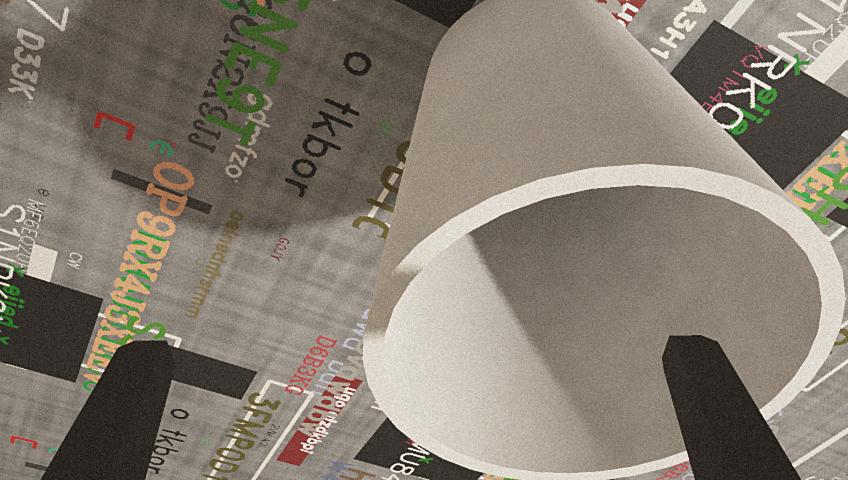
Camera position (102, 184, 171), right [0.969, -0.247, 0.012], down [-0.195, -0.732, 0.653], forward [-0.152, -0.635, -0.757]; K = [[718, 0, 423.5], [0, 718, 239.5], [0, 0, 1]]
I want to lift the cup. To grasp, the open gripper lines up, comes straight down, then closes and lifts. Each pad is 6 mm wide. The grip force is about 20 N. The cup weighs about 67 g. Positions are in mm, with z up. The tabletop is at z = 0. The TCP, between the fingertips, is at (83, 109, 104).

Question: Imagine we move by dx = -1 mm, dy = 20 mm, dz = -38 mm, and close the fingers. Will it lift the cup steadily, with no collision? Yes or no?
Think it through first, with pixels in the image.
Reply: Open fingertips: (165, 94) and (593, 91)
Their height above the table: 66 mm
Way in: a finger hits the cup at (640, 169).
Answer: No

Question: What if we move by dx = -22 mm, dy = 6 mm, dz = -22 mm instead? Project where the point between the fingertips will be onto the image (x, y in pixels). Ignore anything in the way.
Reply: (281, 246)
